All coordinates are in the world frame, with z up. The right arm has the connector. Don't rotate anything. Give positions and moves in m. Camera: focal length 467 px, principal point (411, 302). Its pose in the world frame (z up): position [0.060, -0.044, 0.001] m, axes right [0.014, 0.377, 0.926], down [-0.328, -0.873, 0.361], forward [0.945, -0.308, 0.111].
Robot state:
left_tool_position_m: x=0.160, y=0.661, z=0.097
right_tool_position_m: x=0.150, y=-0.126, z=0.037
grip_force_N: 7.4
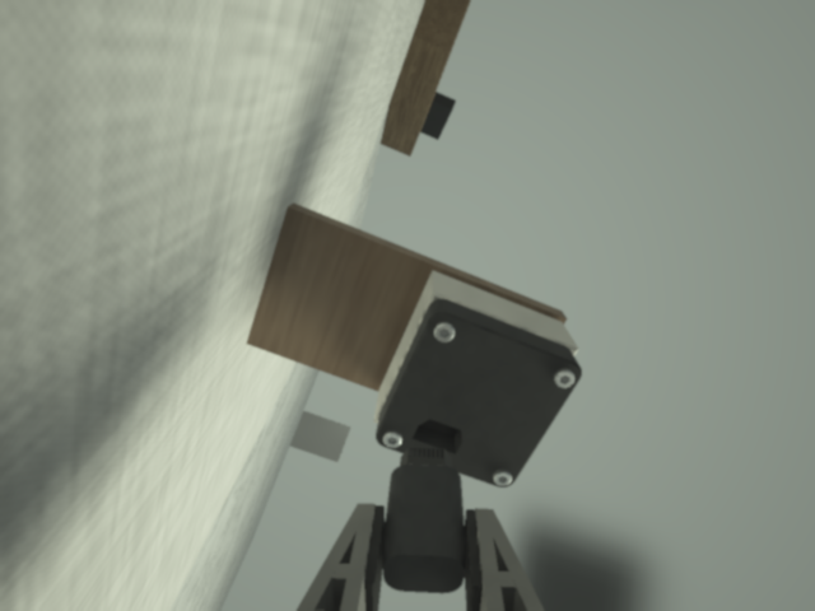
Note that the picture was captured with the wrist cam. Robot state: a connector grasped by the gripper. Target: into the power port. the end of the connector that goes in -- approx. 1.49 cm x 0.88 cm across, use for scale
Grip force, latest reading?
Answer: 7.4 N
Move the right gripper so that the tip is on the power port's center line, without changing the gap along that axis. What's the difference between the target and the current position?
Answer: x=0.000, y=-0.002, z=0.005
